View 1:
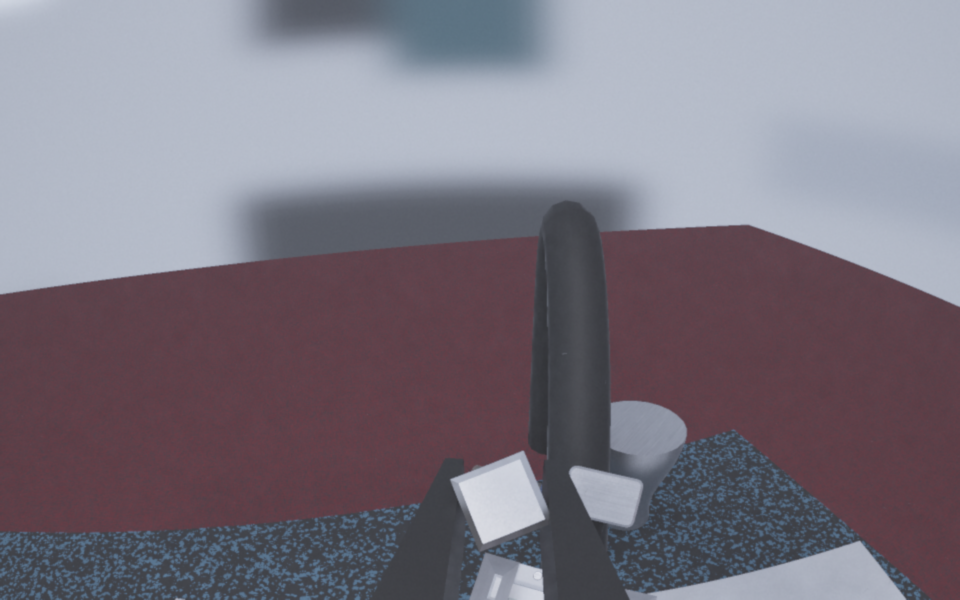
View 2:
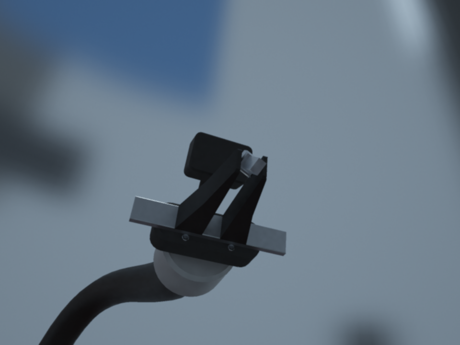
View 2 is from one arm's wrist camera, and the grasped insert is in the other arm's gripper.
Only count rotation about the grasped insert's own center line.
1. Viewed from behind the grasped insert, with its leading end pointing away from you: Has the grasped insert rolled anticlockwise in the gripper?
yes
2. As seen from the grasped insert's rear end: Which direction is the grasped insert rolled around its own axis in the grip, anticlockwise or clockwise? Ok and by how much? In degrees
anticlockwise, 23 degrees
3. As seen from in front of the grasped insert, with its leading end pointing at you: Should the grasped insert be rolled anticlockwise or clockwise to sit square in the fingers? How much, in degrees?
anticlockwise, 23 degrees
